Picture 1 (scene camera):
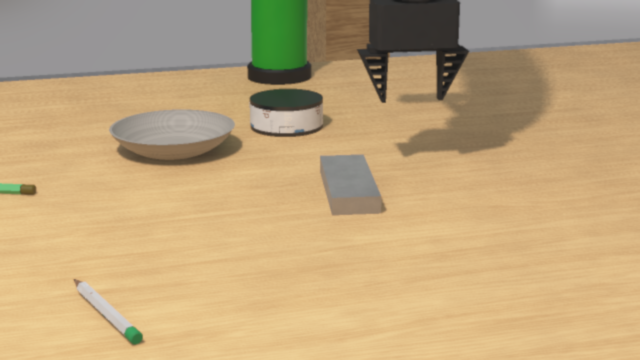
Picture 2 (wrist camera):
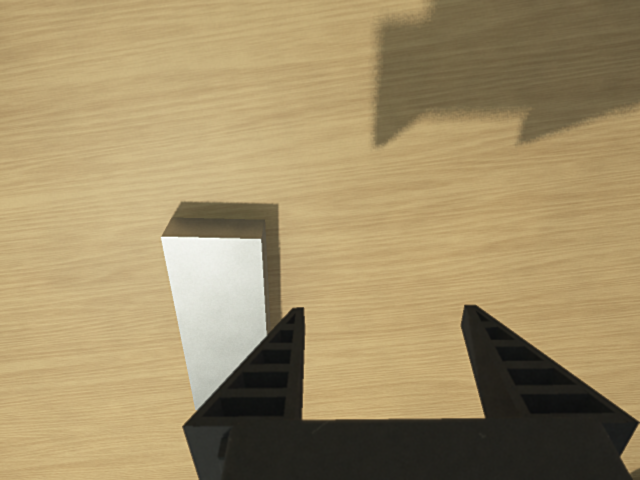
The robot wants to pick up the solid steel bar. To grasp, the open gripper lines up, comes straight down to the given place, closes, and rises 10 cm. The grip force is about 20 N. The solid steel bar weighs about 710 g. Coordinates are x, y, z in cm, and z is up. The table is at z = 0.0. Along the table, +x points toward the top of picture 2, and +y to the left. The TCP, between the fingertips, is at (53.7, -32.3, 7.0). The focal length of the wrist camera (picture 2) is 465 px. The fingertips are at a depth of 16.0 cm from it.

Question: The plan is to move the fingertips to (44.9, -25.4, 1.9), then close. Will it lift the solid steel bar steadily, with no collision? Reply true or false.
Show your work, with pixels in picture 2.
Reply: Open fingertips: (184, 372) and (284, 371)
Their height above the table: 1.9 cm
Way in: clear.
Between the pads: nothing. They close 0.2 cm short of it.
Answer: false

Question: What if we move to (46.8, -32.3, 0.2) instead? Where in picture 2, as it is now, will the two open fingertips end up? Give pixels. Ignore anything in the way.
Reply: (311, 325) and (410, 324)

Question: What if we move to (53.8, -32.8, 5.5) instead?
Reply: (319, 286) and (466, 284)

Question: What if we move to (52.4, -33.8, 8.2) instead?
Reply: (350, 370) and (511, 368)

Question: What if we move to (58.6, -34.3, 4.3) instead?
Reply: (366, 155) and (528, 151)

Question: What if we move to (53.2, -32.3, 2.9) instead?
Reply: (308, 259) and (436, 256)

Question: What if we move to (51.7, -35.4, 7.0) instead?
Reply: (391, 358) and (539, 356)

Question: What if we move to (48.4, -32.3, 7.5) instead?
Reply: (308, 424) and (444, 422)
